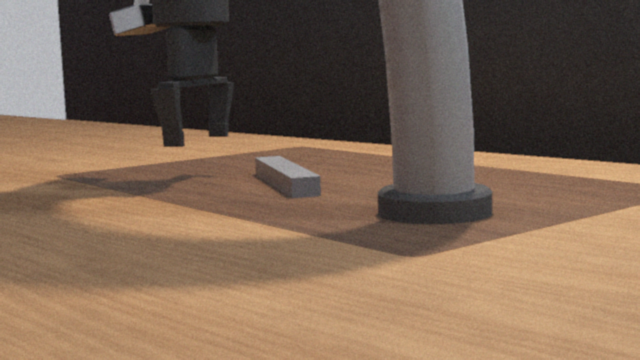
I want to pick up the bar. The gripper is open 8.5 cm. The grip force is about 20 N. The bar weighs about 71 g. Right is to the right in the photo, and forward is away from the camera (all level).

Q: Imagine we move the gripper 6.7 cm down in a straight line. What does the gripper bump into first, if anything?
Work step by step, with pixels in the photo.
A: Path of the gripper's tip: (197, 141) to (200, 206)
Height above the table: 4.2 cm to -2.5 cm
After 4.2 cm, a finger hits the table at (169, 188).
Answer: The table
